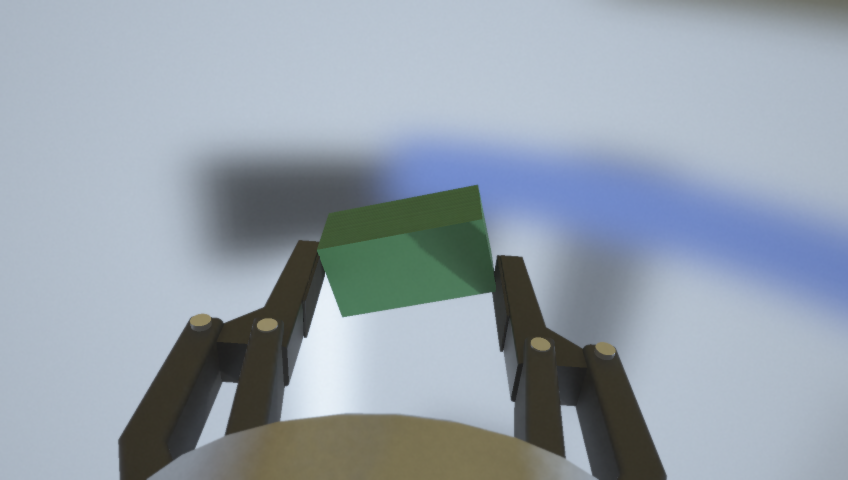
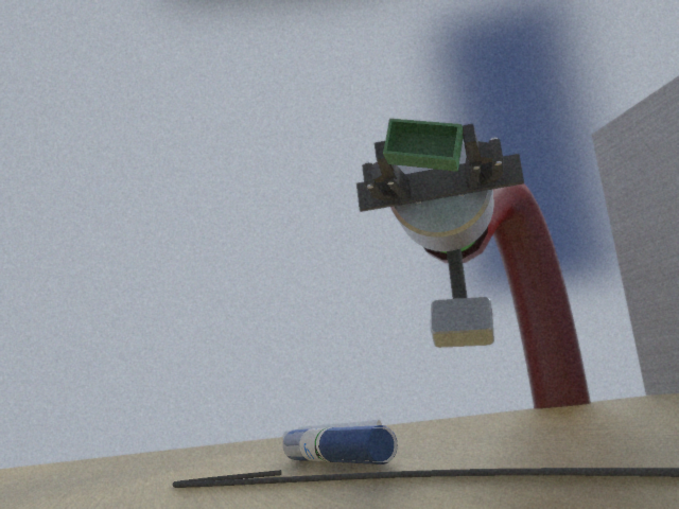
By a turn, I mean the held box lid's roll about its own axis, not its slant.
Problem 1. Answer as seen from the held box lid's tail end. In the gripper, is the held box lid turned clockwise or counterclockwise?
counterclockwise
